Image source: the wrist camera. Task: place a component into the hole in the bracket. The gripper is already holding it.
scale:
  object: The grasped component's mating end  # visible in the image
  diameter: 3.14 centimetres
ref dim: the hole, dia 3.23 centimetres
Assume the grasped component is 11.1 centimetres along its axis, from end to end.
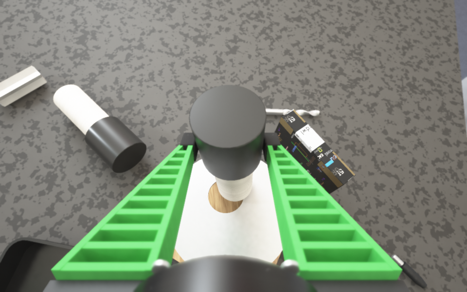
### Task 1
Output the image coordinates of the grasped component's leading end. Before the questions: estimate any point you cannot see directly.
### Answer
(234, 184)

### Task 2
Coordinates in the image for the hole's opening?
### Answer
(225, 195)

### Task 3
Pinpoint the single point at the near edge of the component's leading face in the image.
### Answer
(236, 201)

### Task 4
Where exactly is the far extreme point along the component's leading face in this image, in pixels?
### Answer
(233, 168)

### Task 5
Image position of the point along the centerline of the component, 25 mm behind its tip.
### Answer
(233, 174)

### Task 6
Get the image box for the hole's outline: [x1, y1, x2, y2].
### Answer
[208, 178, 243, 213]

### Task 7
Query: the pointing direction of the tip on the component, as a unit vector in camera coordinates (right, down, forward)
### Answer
[0.04, 0.47, 0.88]

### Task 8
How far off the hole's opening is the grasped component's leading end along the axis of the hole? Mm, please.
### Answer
Can't tell exactly at this size: roughly 0 to 12 mm. A closer look would settle it.

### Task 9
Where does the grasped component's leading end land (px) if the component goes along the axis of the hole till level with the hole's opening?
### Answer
(234, 185)

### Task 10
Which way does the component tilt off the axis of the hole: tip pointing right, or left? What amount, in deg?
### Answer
1.7° right

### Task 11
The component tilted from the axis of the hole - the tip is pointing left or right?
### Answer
Right

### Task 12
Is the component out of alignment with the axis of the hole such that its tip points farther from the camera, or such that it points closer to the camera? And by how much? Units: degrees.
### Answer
0.1° closer

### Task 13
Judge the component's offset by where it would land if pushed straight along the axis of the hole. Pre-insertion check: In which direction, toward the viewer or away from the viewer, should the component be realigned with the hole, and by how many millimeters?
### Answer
Toward the viewer, 9 mm

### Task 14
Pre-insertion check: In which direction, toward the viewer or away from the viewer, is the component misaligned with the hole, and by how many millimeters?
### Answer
Away from the viewer, 9 mm

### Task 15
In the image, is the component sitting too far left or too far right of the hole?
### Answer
Right

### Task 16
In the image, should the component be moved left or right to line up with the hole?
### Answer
Left

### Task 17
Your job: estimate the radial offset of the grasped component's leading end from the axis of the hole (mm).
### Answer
13
